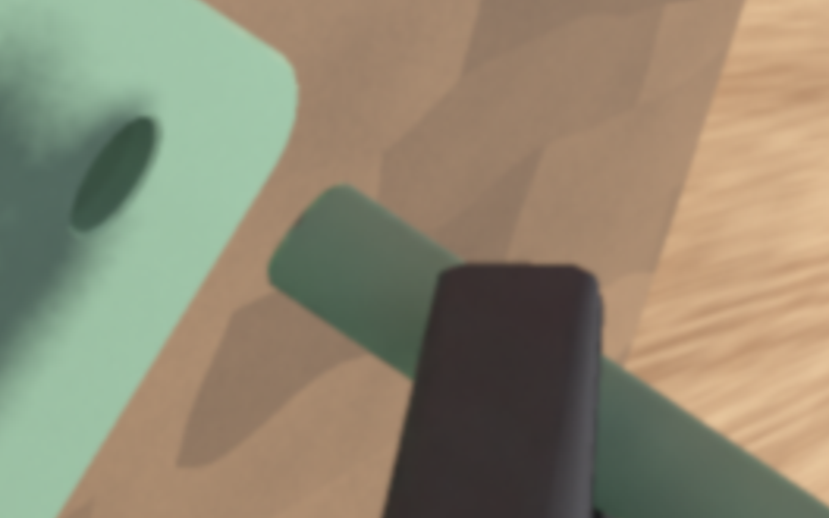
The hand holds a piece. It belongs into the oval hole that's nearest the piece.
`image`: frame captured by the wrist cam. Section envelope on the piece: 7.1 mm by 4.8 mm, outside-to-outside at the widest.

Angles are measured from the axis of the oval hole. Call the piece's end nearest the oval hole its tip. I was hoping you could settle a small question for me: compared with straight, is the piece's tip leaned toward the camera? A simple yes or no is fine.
Yes
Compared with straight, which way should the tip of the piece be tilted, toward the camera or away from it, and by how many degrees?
Away from the camera, 10°
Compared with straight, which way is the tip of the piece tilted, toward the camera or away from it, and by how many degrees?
Toward the camera, 10°
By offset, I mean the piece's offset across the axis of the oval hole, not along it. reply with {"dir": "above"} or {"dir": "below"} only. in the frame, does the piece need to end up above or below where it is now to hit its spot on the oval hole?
{"dir": "below"}
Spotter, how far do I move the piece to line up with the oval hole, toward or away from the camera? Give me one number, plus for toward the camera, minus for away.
+2.0 mm
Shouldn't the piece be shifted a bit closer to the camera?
Yes
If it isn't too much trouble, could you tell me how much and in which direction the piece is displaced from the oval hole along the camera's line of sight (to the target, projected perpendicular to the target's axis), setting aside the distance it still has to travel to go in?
2.0 mm away from the camera
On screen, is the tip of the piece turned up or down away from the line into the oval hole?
up
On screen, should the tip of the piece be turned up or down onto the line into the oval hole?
down
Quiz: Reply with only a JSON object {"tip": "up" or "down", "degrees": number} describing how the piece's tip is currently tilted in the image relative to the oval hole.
{"tip": "up", "degrees": 2}
